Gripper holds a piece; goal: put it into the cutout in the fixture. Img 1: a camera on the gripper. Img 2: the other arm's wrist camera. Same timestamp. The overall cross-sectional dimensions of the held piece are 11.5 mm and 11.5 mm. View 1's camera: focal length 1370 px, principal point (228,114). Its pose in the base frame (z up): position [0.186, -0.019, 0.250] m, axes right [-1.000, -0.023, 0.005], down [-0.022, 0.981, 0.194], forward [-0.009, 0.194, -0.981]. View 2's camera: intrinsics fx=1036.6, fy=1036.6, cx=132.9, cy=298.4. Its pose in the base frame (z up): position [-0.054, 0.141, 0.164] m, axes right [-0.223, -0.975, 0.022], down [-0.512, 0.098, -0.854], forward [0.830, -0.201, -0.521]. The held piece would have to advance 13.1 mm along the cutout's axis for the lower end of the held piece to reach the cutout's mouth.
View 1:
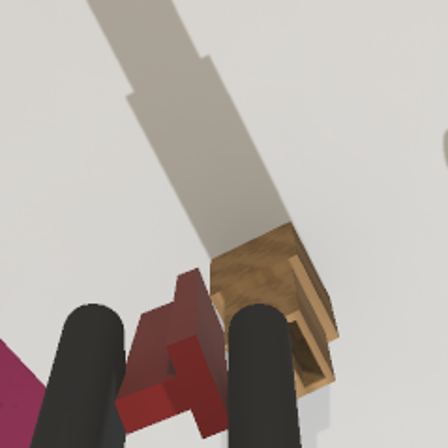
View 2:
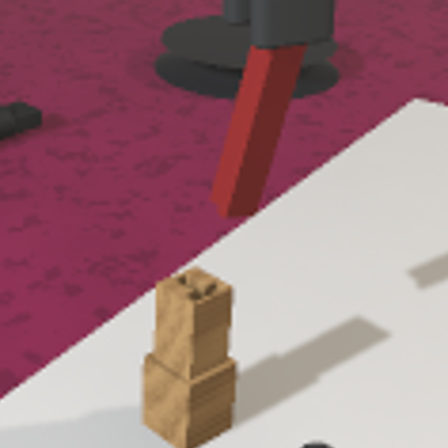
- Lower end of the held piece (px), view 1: (178,312)
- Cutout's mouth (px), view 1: (279,363)
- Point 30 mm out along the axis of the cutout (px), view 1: (288,436)
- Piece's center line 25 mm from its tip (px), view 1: (175,338)
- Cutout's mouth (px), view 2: (195,285)
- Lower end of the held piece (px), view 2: (227,207)
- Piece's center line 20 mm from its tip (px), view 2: (246,141)
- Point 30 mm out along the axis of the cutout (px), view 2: (201,182)
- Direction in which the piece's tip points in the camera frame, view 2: [-0.21, 0.85, 0.48]
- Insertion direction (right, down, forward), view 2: [-0.02, 0.85, 0.52]
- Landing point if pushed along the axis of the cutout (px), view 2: (224,249)
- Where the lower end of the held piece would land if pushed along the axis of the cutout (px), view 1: (180,287)

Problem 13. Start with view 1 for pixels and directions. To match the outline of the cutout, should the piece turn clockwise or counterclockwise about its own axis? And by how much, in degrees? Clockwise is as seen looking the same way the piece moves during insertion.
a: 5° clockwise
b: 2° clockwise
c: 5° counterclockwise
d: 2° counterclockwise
c

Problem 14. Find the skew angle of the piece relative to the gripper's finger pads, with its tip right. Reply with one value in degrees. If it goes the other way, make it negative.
-1

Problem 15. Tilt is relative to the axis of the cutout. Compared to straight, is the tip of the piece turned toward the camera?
No

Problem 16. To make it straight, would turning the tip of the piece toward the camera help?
Yes

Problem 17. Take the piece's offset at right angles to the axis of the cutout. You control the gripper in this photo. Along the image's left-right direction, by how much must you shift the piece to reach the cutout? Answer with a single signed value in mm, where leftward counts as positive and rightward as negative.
-17.0 mm

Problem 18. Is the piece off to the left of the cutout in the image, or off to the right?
It's off to the left.

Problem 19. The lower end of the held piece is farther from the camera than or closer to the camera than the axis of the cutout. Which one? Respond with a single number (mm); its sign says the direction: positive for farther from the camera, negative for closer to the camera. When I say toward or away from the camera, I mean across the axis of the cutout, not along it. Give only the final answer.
-14.3

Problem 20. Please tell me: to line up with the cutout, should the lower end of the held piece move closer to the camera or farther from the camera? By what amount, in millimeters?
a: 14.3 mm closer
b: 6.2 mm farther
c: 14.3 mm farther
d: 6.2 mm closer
c

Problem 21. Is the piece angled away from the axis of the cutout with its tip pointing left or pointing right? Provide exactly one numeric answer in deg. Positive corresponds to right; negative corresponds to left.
-1

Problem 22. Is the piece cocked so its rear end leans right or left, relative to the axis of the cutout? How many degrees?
1° right
